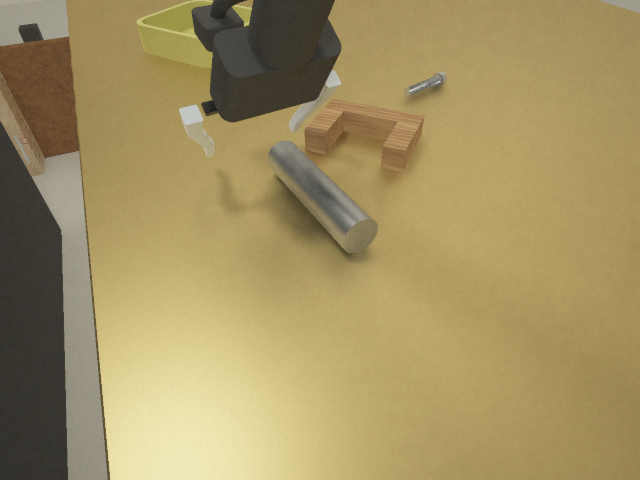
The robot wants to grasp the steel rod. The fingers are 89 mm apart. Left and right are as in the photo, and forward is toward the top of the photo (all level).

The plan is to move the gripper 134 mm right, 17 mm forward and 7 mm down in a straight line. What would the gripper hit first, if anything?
The U-shaped block
